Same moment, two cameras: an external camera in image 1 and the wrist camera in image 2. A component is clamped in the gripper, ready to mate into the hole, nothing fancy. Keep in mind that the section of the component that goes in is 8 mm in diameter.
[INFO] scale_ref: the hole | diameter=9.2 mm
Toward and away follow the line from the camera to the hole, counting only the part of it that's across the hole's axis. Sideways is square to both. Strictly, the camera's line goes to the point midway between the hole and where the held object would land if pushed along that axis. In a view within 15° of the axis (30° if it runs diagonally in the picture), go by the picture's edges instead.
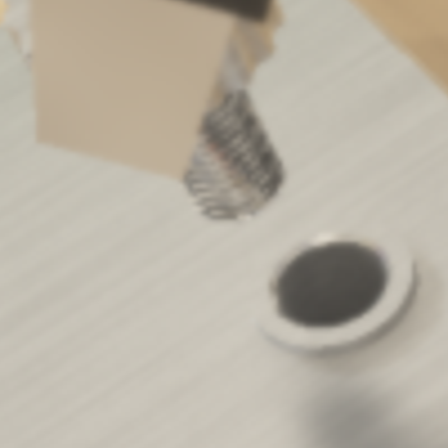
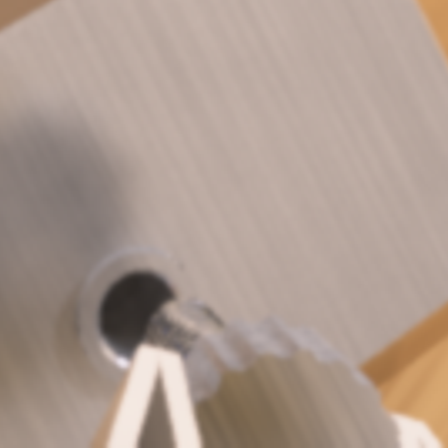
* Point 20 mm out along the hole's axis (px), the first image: (264,135)
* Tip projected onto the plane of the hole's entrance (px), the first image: (287,291)
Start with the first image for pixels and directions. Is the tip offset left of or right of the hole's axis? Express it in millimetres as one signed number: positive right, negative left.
-3.5
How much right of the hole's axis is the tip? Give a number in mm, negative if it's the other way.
-3.5
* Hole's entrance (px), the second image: (140,318)
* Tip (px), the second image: (183,339)
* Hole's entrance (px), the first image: (330,280)
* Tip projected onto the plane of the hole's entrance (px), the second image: (138,284)
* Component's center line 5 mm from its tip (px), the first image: (219,150)
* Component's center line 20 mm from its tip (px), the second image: (253,435)
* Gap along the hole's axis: 14.9 mm
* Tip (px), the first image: (237,185)
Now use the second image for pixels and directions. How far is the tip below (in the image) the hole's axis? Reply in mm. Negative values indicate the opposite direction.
-3.5
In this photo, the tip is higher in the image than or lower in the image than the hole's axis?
Higher
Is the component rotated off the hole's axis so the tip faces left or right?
Right
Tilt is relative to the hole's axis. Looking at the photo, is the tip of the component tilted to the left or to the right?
To the right.
